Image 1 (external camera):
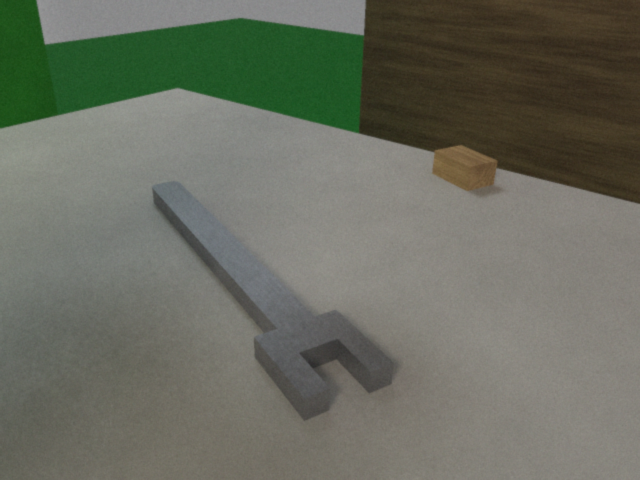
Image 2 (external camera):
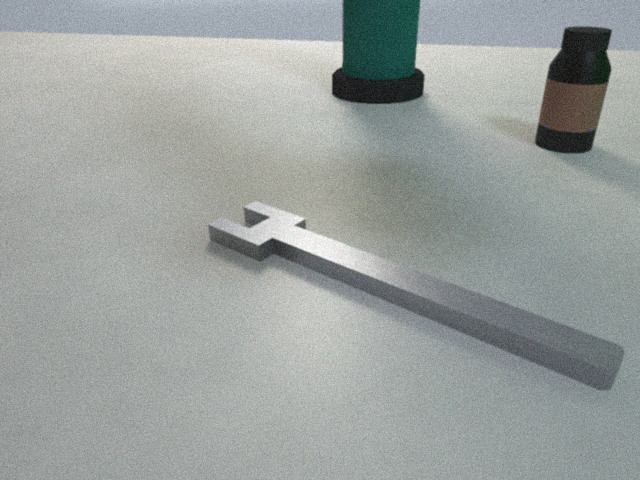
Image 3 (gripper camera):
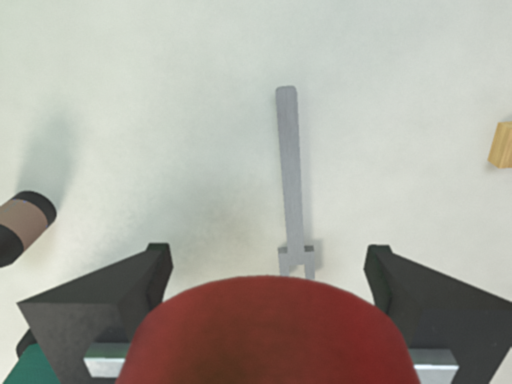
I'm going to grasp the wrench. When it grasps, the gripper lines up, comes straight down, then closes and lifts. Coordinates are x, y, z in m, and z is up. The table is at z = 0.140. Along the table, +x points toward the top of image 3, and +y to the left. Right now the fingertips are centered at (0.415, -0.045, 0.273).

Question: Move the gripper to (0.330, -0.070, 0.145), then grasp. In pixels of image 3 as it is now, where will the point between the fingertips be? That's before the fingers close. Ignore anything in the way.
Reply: (293, 233)

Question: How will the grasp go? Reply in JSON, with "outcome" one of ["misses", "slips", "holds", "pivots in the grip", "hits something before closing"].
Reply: {"outcome": "holds"}

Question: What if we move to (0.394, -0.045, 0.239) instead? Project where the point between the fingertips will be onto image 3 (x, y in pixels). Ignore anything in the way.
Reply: (266, 245)

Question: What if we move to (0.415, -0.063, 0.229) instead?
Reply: (301, 201)

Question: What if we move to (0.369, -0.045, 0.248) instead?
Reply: (266, 289)

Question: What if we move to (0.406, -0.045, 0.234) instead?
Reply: (267, 221)
